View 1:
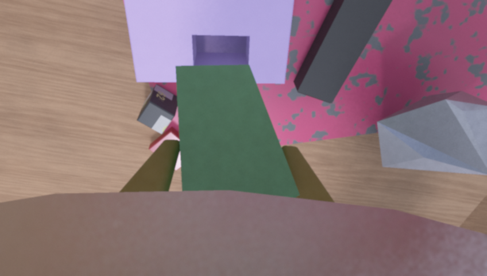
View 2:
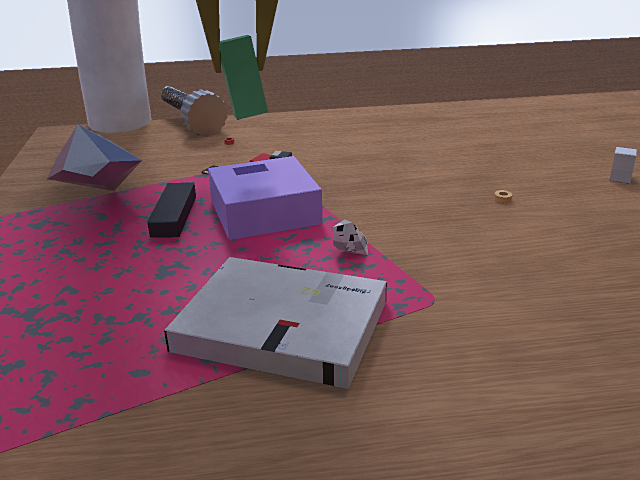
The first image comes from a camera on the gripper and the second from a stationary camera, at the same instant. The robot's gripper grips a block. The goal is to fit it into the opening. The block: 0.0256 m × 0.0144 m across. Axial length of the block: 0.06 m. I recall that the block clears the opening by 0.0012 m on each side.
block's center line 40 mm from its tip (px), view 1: [228, 160]
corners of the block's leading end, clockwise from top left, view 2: [234, 116], [264, 109], [268, 112], [237, 120]
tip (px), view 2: [251, 114]
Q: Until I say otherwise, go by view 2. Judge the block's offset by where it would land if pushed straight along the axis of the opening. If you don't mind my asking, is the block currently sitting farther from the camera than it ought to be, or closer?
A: closer
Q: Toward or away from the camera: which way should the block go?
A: Away from the camera
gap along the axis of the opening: 50 mm
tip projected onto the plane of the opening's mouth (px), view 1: [215, 39]
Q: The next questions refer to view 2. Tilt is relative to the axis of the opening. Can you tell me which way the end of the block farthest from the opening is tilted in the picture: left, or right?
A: Left
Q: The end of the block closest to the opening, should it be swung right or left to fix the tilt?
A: It should be swung left.
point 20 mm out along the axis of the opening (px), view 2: [248, 147]
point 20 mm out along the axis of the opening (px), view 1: [220, 67]
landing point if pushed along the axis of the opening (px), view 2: [255, 171]
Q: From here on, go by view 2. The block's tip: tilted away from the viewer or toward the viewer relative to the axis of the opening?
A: toward
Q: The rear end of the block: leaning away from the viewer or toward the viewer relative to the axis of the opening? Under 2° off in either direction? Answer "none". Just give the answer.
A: away
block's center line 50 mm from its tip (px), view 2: [236, 51]
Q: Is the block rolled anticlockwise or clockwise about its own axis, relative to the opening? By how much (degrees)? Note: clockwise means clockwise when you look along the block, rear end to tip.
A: clockwise, 2°
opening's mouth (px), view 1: [221, 52]
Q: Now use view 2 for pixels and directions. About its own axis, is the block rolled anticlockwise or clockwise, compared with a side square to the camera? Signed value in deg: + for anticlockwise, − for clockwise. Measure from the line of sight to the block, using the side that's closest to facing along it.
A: 8
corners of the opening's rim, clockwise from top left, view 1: [191, 34], [249, 36], [248, 68], [193, 67]
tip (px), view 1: [212, 82]
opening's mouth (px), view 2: [250, 169]
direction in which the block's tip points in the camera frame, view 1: [-0.18, -0.65, 0.74]
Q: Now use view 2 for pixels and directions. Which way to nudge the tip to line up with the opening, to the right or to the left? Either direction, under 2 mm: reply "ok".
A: left
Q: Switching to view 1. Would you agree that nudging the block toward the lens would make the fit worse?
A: Yes
